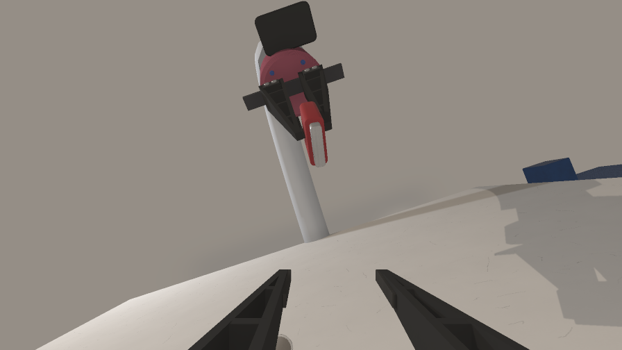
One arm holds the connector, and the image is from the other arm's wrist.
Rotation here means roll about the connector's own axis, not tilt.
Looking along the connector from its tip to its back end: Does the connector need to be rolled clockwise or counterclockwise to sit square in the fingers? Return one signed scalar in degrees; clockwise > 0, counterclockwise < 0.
-9
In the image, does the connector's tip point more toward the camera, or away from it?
Toward
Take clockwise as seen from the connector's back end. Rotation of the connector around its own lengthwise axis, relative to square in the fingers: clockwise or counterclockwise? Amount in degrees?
Counterclockwise, 9°
